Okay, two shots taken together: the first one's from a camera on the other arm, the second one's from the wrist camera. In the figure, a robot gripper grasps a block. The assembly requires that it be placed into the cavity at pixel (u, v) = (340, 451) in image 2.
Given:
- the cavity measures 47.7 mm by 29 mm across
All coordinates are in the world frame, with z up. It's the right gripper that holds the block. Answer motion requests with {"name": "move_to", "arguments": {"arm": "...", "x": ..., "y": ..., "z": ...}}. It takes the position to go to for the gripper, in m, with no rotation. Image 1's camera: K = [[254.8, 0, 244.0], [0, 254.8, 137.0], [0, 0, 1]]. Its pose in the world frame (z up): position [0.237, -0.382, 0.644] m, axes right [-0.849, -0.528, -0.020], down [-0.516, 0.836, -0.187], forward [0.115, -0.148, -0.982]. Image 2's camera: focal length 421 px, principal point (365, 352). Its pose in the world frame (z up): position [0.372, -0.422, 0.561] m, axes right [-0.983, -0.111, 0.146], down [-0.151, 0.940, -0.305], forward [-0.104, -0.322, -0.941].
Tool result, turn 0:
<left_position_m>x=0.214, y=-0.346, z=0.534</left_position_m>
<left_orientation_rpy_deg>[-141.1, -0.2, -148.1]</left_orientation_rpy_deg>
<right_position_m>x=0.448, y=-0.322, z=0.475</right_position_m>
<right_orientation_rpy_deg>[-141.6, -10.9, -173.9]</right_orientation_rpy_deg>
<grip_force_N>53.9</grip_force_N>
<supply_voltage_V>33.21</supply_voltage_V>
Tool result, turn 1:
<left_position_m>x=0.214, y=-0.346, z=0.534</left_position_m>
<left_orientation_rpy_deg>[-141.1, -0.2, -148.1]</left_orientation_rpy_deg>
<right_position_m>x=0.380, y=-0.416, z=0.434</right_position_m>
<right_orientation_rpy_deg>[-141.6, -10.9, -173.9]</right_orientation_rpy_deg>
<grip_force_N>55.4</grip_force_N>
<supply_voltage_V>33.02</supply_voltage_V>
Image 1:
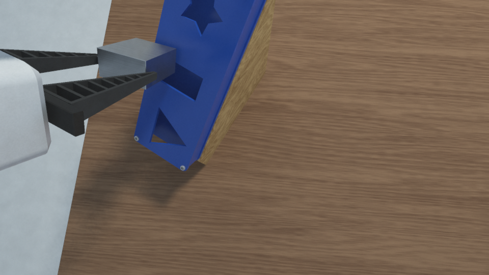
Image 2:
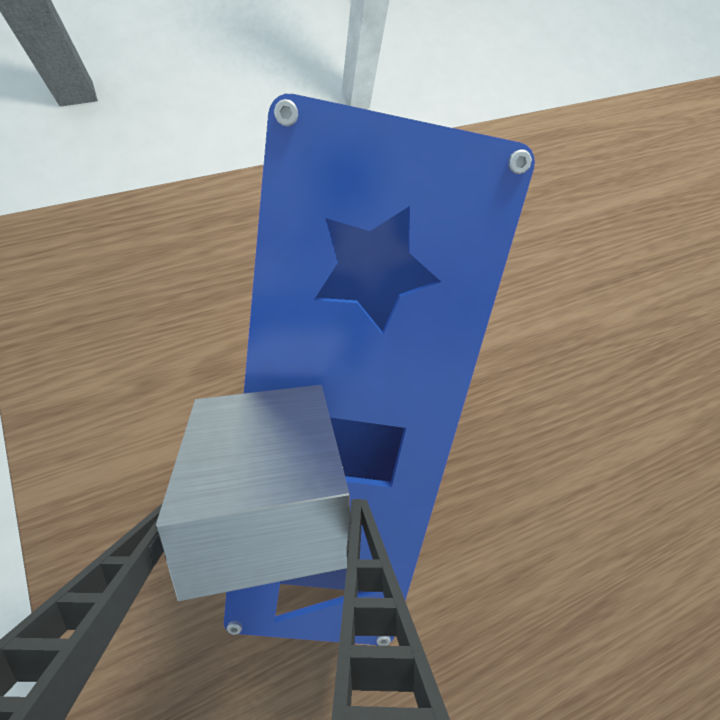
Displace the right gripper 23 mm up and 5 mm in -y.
{"name": "move_to", "arguments": {"arm": "right", "x": 0.380, "y": -0.421, "z": 0.457}}
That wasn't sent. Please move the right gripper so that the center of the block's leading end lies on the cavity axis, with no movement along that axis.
{"name": "move_to", "arguments": {"arm": "right", "x": 0.350, "y": -0.406, "z": 0.426}}
